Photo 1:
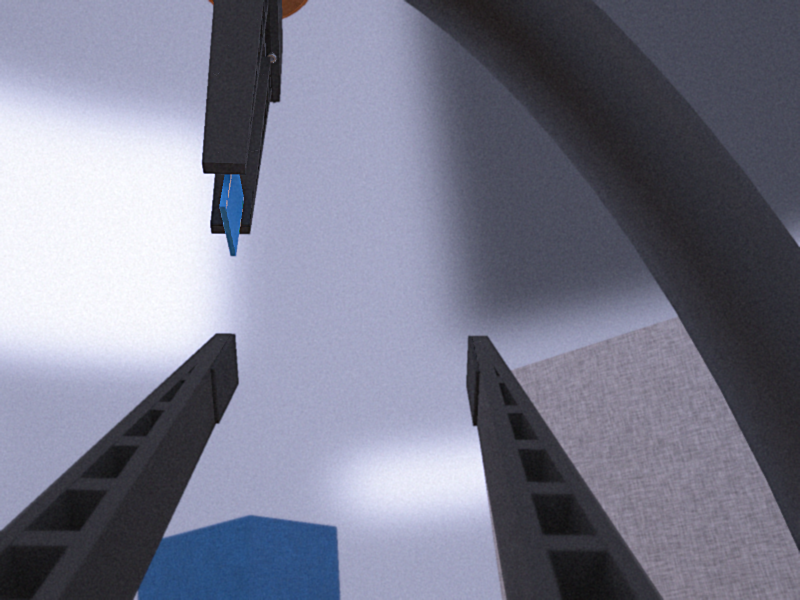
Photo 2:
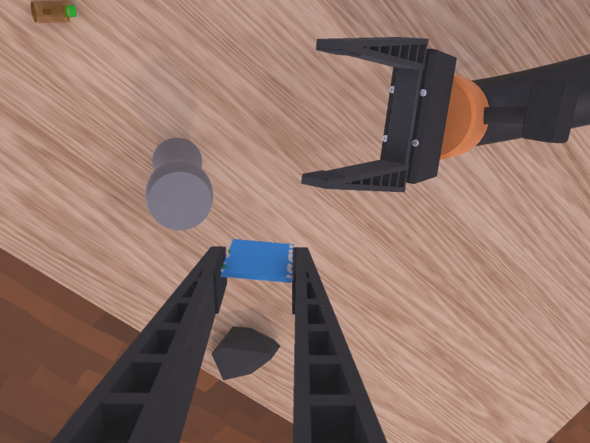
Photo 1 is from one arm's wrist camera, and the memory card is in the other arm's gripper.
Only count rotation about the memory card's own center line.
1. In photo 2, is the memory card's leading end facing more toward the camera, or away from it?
Away
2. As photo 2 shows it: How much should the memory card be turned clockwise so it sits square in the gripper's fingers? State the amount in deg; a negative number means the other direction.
-5
